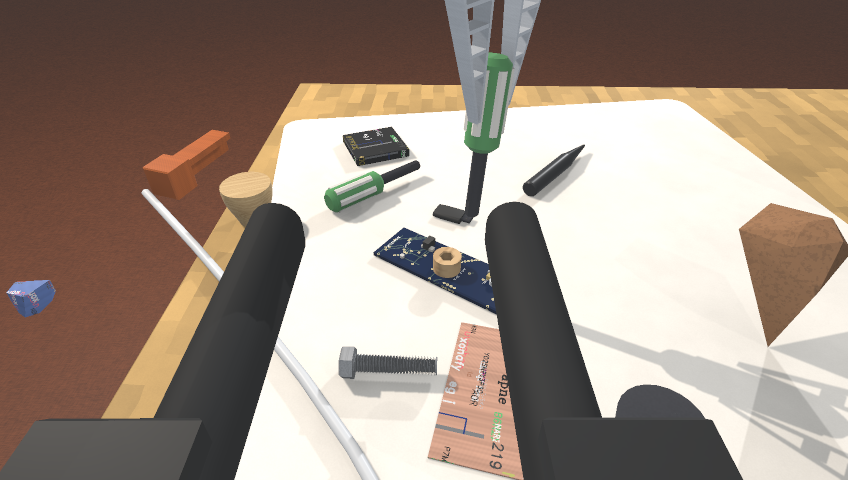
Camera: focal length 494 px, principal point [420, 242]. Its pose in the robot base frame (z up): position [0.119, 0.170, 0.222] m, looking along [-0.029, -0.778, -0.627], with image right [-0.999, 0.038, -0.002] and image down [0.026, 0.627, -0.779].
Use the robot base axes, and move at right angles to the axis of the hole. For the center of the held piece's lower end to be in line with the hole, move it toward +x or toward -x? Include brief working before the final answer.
Move to the right ≈ -13.2 mm, along [-0.99, 0.14, 0.00]
Move further from the camera ≈ 7.7 mm, along [-0.14, -0.99, 0.00]
x: -13.2 × -0.99 + 7.7 × -0.14 = 12.0 mm
So: +x
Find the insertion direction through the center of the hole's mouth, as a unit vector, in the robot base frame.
[0.00, 0.00, -1.00]
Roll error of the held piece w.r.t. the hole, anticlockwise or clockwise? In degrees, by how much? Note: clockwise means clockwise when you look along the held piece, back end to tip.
Hard to tell from this view: probably between 16° clockwise and 13° anticlockwise. I'd look again from closer, or from another side.
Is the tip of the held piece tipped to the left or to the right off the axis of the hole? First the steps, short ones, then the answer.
Tip at [471, 214]
50 mm back along its center line: [483, 132]
If it were straight, that would be at [477, 136]
The difference has a component of 6.0 px to the right
At about 1.92 px/mm, that's 6.0 / 1.92 = 3.1 mm
Its back end leans asin(3.1 / 50) = 4° that way, so its tip points to the left
So: Left
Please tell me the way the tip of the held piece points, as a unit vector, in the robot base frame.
[0.08, 0.10, -0.99]
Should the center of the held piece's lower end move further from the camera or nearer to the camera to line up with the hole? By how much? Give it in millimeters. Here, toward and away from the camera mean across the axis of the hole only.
Further, 7.7 mm
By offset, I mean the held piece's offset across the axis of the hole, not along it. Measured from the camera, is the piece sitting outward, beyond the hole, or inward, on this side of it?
Inward
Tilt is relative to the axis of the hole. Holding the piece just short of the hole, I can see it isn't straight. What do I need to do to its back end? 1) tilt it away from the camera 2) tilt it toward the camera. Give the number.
2
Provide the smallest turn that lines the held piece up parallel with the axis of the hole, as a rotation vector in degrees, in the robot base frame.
[-5, 4, 0]
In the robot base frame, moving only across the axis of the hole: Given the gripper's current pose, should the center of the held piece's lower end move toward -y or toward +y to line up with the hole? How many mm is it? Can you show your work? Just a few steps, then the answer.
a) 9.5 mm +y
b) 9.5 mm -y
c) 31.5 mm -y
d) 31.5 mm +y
Move to the right ≈ -13.2 mm, along [-0.99, 0.14, 0.00]
Move further from the camera ≈ 7.7 mm, along [-0.14, -0.99, 0.00]
y: -13.2 × 0.14 + 7.7 × -0.99 = -9.5 mm
So: b
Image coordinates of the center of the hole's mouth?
[447, 255]
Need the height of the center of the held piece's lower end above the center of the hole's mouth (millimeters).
39.0 mm
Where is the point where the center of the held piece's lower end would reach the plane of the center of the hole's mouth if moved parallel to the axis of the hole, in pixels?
[467, 264]
